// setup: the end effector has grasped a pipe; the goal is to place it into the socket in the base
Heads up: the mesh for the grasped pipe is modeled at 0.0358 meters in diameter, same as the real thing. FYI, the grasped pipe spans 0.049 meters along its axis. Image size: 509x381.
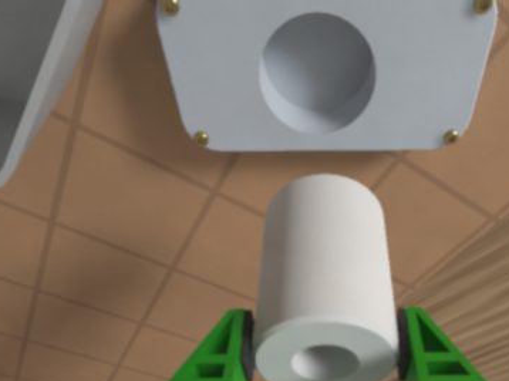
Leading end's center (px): (324, 225)
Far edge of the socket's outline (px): (318, 134)
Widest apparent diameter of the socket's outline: 122 px
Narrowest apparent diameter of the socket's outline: 116 px
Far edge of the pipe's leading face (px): (324, 266)
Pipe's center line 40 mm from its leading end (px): (325, 332)
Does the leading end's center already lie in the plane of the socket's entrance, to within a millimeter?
No
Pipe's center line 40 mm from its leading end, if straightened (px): (325, 332)
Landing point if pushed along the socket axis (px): (323, 150)
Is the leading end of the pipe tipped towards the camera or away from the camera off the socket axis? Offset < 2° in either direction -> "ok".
ok
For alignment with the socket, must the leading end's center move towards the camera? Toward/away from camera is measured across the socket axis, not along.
Yes
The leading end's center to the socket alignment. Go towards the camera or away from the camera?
Towards
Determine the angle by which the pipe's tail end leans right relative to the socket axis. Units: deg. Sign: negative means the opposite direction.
0
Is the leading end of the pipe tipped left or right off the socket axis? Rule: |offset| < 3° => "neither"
neither
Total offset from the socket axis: 24.1 mm
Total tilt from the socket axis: 0°
